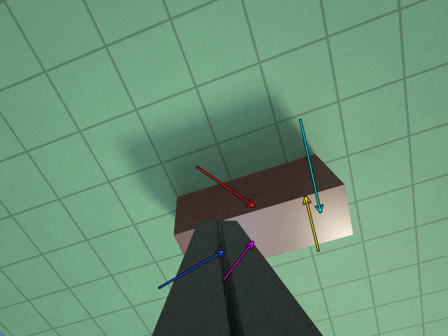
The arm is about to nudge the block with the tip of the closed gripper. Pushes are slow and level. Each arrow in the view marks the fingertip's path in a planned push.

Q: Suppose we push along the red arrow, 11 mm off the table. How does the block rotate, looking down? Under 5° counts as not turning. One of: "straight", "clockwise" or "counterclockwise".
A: counterclockwise
